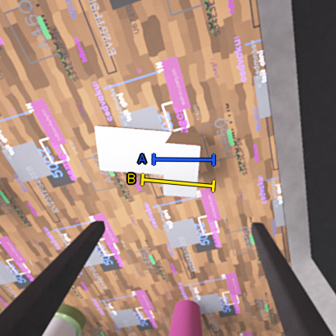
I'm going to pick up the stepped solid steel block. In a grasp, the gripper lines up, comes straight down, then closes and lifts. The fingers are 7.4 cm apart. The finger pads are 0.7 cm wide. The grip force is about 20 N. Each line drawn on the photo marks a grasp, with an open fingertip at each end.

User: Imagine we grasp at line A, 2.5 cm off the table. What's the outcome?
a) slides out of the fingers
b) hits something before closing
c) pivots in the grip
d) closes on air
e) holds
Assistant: e
